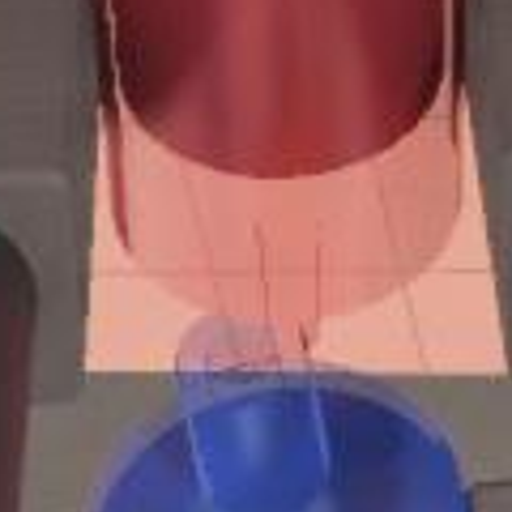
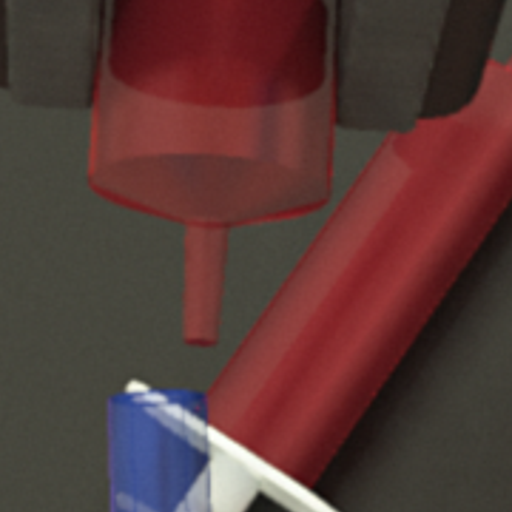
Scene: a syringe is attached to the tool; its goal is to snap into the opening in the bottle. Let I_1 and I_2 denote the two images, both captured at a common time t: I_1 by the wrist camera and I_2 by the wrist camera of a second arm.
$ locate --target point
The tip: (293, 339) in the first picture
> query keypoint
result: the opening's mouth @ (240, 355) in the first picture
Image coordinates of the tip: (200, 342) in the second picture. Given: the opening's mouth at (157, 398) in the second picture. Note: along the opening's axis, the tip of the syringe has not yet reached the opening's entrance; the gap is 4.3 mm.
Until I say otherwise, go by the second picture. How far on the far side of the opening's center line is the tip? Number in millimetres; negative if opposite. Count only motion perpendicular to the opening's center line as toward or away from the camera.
-2.7
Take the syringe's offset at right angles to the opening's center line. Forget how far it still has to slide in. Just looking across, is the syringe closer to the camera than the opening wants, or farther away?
closer
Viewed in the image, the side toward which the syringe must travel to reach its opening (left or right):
Left
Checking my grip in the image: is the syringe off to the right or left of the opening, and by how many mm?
Right, 3.9 mm
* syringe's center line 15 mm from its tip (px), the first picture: (285, 172)
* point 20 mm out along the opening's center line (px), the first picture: (195, 141)
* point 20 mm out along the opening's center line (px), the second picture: (149, 175)
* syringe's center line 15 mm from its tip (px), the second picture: (210, 175)
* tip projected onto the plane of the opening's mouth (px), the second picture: (202, 391)
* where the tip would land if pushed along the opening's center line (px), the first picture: (301, 383)
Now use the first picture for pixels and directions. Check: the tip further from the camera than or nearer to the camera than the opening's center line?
nearer
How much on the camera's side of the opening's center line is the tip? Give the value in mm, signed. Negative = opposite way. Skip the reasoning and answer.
3.3
